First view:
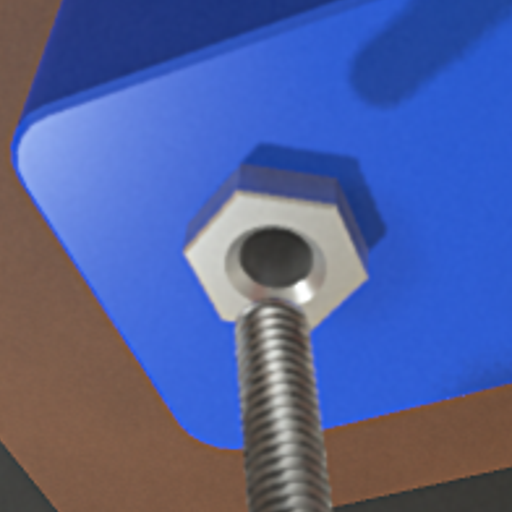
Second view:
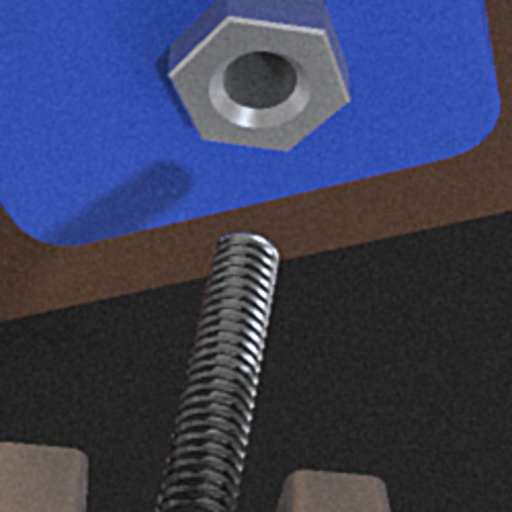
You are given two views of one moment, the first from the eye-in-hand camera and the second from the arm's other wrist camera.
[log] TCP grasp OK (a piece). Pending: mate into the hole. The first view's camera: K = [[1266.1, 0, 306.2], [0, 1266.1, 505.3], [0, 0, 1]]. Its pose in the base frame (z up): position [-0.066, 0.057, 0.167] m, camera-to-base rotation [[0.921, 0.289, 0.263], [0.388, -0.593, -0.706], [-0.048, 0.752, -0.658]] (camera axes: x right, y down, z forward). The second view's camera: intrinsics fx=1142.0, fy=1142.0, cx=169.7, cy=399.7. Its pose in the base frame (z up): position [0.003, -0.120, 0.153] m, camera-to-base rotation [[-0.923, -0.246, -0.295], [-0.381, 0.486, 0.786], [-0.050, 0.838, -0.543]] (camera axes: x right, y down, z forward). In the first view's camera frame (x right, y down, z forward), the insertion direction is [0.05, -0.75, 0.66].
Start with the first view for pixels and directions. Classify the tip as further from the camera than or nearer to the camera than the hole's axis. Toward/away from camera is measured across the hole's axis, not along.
nearer
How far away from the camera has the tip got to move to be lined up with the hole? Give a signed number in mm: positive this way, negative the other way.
8
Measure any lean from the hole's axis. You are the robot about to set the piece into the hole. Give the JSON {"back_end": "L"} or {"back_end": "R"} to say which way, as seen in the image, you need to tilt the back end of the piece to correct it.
{"back_end": "L"}
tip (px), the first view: x=271, y=324
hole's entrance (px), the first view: x=275, y=267
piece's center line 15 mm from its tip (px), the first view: x=281, y=429
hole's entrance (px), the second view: x=259, y=90
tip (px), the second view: x=246, y=253
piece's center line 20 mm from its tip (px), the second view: x=219, y=390
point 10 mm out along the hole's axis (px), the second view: x=259, y=149
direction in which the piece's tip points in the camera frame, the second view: [0.18, -0.81, 0.56]
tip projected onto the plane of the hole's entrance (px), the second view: x=248, y=136
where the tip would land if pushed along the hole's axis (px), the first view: x=282, y=214
